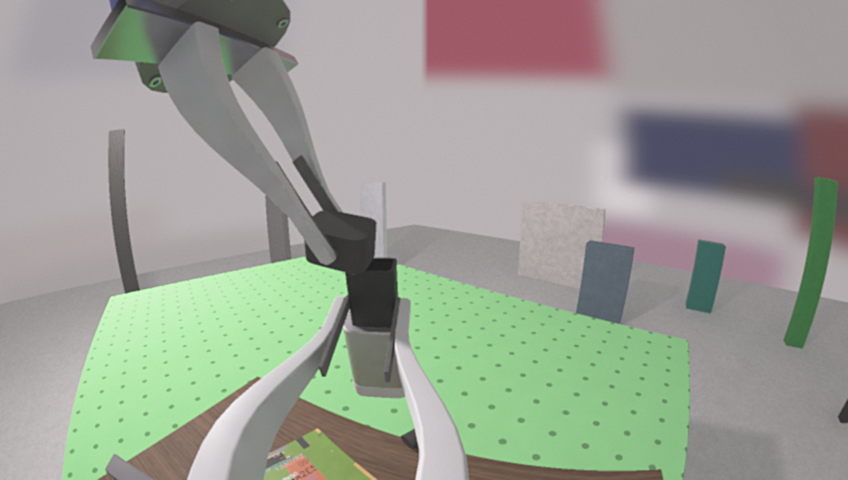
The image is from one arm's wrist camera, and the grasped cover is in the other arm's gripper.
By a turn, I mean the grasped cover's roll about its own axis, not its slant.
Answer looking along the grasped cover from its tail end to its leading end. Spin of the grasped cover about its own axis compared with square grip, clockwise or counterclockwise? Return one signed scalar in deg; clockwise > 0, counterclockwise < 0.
8

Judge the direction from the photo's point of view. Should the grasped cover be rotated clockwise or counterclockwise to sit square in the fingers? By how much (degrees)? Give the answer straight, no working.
8° counterclockwise

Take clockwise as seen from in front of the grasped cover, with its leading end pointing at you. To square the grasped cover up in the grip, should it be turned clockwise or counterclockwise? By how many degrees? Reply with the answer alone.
8° clockwise

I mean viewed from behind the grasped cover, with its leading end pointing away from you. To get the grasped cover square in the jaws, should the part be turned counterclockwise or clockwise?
Counterclockwise
